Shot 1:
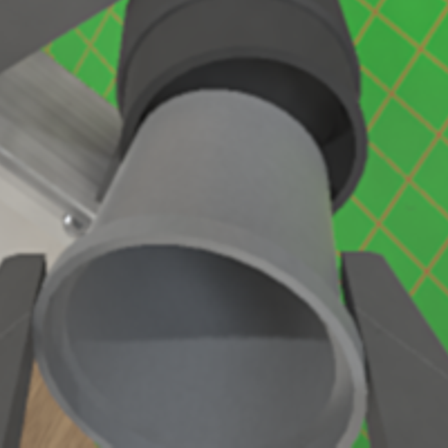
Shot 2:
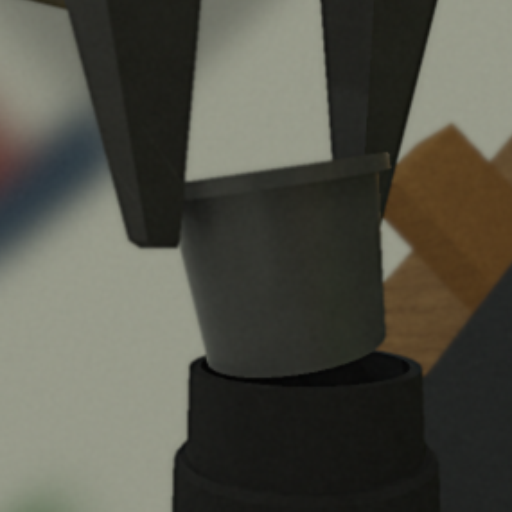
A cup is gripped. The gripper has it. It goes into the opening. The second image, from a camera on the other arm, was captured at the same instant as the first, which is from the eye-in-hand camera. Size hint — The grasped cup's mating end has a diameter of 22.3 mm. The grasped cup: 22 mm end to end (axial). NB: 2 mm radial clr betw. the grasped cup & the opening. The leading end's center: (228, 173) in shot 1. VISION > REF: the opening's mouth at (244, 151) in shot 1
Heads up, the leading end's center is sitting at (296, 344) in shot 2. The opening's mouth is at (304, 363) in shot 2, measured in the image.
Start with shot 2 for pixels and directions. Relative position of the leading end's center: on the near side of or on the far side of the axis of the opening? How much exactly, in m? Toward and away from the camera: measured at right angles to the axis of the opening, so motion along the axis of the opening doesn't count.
Near side, 0.002 m

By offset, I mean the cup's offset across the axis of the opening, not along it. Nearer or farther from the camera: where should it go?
farther

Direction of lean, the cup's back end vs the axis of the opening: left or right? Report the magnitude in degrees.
Left, 8°

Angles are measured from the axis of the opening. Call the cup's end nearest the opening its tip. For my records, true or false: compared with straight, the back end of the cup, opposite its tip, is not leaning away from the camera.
True

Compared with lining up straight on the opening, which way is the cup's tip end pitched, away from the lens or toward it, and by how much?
Away from the lens, 7°
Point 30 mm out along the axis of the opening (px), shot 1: (270, 441)
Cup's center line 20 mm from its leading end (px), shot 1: (196, 346)
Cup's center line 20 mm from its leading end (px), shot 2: (273, 185)
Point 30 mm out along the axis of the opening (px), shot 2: (304, 130)
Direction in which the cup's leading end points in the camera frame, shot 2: [0.14, 0.99, -0.05]
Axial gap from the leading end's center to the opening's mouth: 0.003 m
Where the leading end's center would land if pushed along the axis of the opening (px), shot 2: (296, 365)
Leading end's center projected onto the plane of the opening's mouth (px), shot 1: (226, 156)
